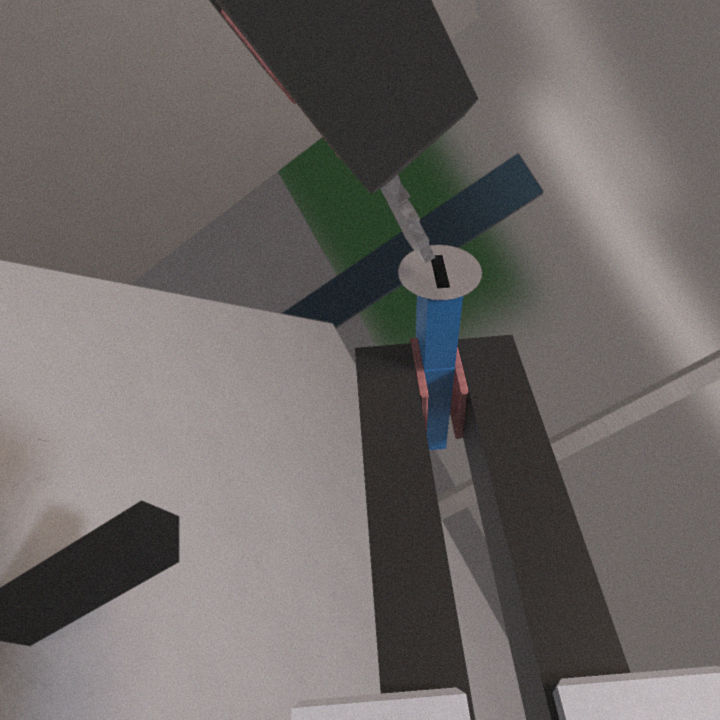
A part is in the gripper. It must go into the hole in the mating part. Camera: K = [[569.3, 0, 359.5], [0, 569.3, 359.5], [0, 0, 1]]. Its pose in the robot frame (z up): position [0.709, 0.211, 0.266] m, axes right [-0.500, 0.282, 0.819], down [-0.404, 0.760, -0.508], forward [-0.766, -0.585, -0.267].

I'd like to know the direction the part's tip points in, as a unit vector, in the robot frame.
[-0.96, 0.26, -0.13]
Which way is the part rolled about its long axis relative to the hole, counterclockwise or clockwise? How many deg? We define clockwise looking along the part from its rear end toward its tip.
19° counterclockwise
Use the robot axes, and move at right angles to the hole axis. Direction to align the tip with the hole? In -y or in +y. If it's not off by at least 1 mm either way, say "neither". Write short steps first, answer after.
Move right ≈ 2.2 mm, along [-0.43, 0.39, 0.82]
Move away from the camera ≈ 0.5 mm, along [-0.24, -0.92, 0.31]
y: 2.2 × 0.39 + 0.5 × -0.92 = 0.4 mm
Answer: neither
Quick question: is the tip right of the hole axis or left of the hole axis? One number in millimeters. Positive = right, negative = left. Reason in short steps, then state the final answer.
Tip at (427, 257), hole at (439, 271)
Gap along the axis ≈ 3.4 mm
Pushed straight in, it lands at (426, 272)
Its miss has a component of 12.9 px left
Scale that way ≈ 5.76 px/mm
Offset = 12.9 / 5.76 = 2.2 mm
Answer: -2.2
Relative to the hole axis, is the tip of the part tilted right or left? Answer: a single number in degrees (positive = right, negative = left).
24
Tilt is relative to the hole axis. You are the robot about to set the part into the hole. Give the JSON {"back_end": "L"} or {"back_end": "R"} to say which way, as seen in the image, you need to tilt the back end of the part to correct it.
{"back_end": "R"}
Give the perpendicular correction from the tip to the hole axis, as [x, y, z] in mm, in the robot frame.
[-1.1, 0.4, 2.0]
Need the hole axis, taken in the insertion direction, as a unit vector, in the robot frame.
[-0.87, 0.07, -0.49]
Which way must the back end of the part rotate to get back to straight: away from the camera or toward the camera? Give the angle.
Toward the camera, 3°
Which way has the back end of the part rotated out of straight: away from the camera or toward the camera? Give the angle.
Away from the camera, 3°
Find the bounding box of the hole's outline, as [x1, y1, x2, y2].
[429, 254, 450, 288]
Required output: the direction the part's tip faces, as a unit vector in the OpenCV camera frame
[0.45, 0.65, 0.62]
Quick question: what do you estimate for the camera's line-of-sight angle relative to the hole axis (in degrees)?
49
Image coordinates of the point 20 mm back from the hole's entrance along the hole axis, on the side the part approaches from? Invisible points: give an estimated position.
(446, 167)
